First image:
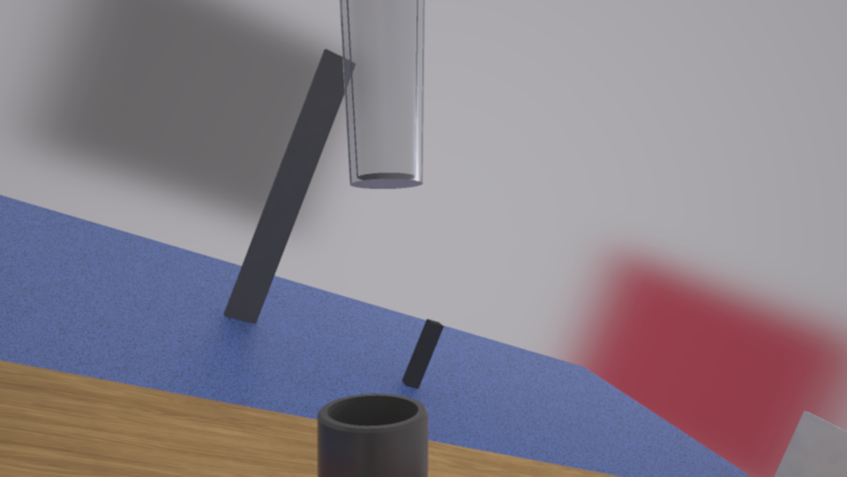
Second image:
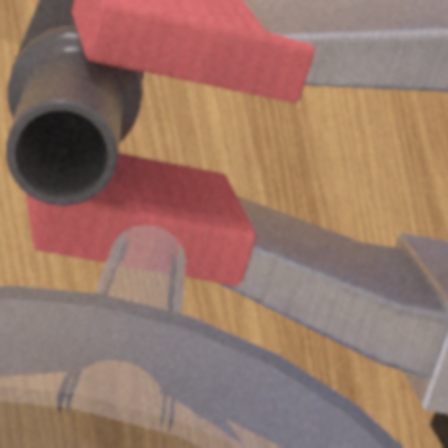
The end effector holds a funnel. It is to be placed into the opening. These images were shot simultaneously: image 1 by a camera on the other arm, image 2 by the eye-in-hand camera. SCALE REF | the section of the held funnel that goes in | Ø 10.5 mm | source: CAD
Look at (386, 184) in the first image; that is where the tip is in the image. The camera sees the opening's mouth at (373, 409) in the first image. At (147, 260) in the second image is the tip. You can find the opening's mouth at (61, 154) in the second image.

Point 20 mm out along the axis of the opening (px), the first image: (372, 263)
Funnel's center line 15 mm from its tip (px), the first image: (383, 55)
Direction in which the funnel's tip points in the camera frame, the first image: [0.03, 1.00, -0.05]
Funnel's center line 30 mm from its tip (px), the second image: (113, 417)
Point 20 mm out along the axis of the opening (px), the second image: (47, 217)
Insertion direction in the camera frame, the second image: [0.02, -0.19, 0.98]
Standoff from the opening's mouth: 30.0 mm
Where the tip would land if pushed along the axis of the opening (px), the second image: (151, 158)
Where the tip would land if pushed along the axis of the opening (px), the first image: (386, 443)

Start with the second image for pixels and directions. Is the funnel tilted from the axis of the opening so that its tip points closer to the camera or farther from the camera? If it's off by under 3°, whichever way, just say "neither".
neither

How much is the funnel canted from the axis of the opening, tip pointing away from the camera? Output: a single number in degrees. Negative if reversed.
-0.9

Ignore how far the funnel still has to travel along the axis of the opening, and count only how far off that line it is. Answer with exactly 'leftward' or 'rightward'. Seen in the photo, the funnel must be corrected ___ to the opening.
leftward

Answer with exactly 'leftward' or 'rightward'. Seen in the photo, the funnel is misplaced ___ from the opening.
rightward

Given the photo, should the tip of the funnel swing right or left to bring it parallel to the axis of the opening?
Left
